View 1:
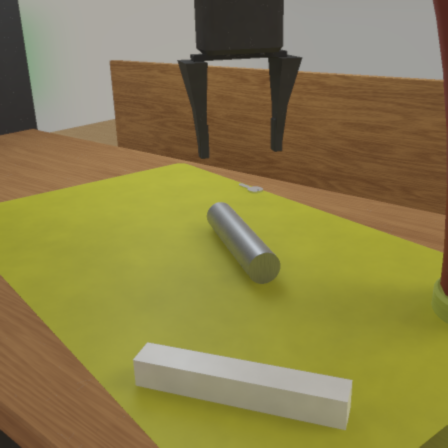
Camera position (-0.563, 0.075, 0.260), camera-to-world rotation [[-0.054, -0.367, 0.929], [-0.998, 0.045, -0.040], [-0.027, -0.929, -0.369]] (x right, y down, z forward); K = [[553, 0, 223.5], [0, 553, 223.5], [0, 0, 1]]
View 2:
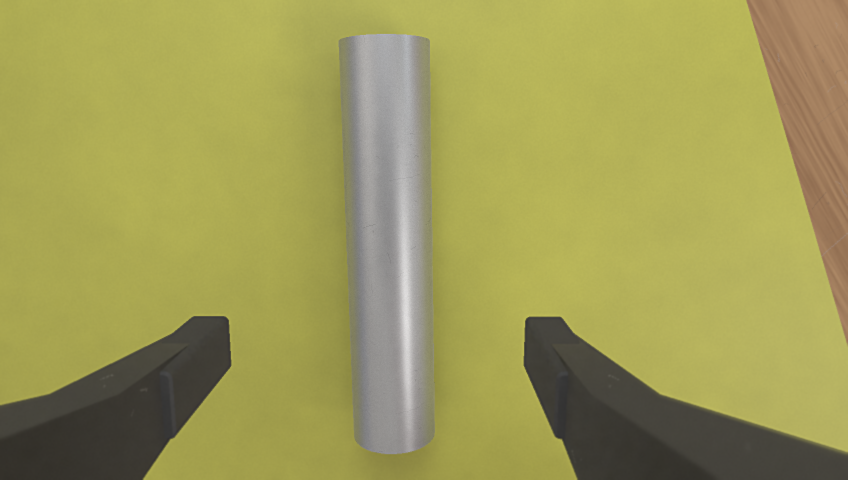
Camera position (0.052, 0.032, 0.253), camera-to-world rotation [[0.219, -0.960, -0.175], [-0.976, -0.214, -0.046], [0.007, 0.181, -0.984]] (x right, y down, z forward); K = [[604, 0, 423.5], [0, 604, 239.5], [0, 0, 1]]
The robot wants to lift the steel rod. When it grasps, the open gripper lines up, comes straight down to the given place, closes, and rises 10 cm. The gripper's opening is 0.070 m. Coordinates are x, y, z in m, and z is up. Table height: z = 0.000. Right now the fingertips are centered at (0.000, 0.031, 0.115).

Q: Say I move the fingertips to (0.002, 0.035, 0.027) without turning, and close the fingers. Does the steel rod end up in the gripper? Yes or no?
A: No

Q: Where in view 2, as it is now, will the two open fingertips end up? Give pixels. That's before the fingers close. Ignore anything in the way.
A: (291, 254) and (474, 255)

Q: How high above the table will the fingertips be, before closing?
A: 0.027 m
